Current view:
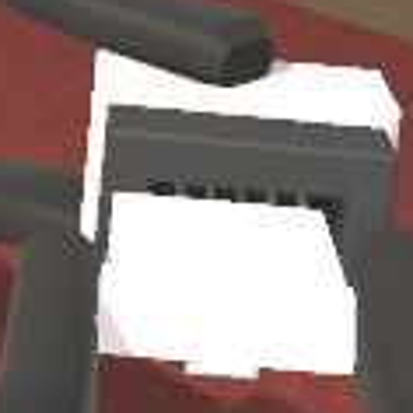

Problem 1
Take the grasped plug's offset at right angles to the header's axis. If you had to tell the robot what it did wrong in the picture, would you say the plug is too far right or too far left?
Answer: I'd say it's too far left.

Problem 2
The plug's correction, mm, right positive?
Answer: 2.8 mm

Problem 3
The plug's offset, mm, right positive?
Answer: -2.8 mm

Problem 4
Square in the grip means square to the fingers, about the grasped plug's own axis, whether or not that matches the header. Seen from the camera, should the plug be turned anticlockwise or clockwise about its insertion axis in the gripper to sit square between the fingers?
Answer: Anticlockwise

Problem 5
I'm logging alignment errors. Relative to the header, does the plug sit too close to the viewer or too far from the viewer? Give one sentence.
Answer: It sits too close to the viewer.
